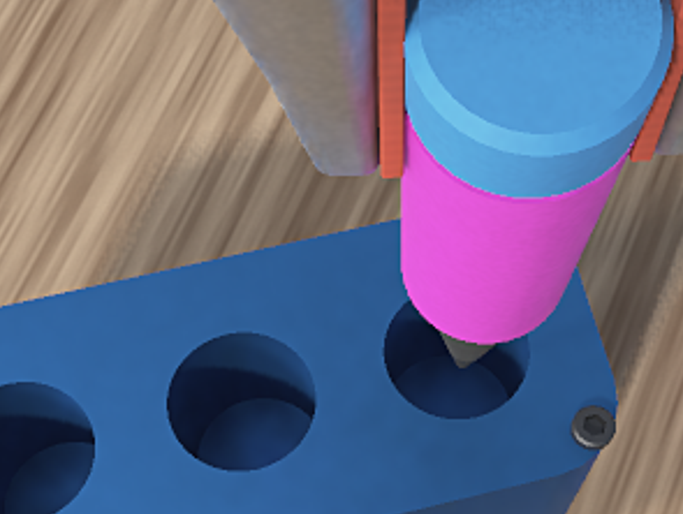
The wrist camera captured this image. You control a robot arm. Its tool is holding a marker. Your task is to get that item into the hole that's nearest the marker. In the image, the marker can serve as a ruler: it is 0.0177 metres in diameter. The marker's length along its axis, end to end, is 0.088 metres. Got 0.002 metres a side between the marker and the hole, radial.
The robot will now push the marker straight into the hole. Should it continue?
Not yet. Tilt the marker's top 9° away from the camera, pivoting on its lower end. Move the marker 4 mm away from the camera. Then push it straight in.
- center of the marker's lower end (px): (462, 362)
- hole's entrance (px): (456, 350)
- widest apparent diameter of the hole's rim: 146 px
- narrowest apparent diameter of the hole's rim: 134 px
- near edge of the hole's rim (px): (446, 418)
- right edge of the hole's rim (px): (529, 360)
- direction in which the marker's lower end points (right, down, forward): [-0.01, 0.11, 0.99]
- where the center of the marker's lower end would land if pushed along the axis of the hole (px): (460, 375)
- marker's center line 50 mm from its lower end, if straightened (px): (493, 159)
